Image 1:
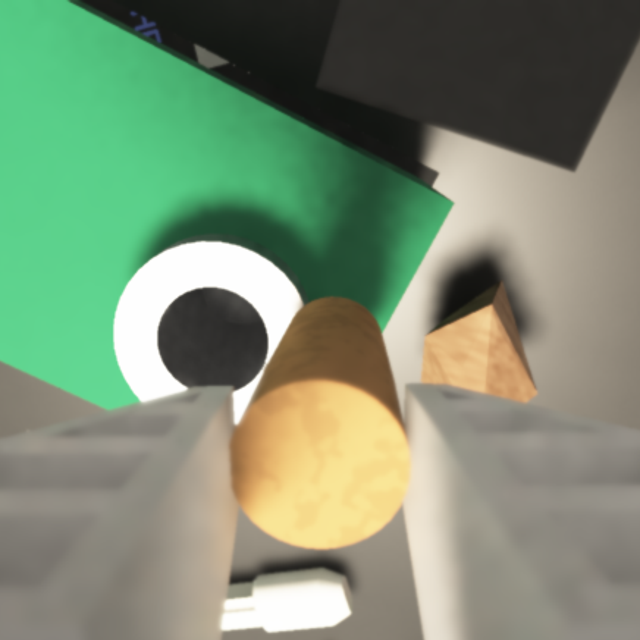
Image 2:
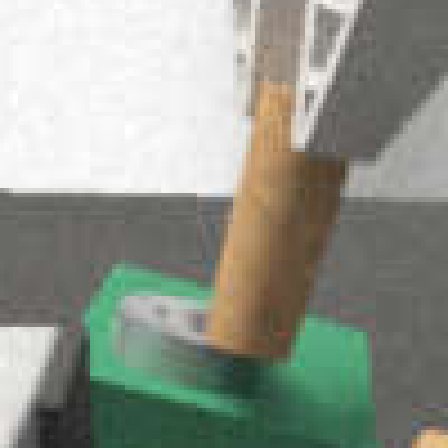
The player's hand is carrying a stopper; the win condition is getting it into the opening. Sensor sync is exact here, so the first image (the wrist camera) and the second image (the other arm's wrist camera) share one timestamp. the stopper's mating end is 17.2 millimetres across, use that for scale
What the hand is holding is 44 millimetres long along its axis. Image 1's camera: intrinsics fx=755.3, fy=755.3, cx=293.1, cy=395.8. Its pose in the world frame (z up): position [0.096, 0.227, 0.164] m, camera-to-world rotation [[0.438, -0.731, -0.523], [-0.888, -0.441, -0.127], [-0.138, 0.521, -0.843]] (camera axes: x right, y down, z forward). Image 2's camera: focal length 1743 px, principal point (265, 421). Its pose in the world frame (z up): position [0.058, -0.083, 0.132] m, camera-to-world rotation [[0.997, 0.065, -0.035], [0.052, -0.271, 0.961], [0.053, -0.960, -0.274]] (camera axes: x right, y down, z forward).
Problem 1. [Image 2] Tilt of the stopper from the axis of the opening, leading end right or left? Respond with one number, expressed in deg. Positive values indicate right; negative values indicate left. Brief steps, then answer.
Leading end at (246, 347)
30 mm back along its center line: (293, 179)
If it were straight, that would be at (293, 180)
The difference has a component of 1.0 px left
At about 5.93 px/mm, that's 1.0 / 5.93 = 0.2 mm
Its back end leans asin(0.2 / 30) = 0° that way
So: 0
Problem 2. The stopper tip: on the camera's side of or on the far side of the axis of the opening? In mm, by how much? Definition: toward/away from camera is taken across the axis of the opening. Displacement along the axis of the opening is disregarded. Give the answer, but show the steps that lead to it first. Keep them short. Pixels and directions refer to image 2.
Image 2: leading end at (246, 347), opening at (203, 322)
Image 1: leading end at (333, 346), opening at (212, 342)
Let g be the gap along the axis, d the offset away from image 2's camera, and s the offset to the right in image 2
s ≈ 8.6 mm
In image 2 it looks -2.2 mm out along the axis: 0.97 g + 0.23 d = -2.2
In image 1 it looks 16.7 mm across the axis (right is positive): -1.0 d - 0.02 s = 16.7
Solving: g = 1.7 mm, d = -16.9 mm
So: camera's side, 16.9 mm
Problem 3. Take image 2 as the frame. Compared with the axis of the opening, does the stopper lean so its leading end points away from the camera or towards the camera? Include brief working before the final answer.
If it were straight, the stopper would be seen about 76° from end-on
It's seen about 79° from end-on
Its back end leans 79 - 76 = 3° away from the camera, so its leading end points towards the camera
So: towards
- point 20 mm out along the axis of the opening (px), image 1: (190, 384)
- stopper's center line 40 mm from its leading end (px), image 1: (320, 450)
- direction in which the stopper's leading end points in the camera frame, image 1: [0.08, -0.34, 0.94]
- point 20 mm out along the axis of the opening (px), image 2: (232, 217)
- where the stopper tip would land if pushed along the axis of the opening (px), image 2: (244, 356)
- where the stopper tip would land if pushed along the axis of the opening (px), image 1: (333, 343)
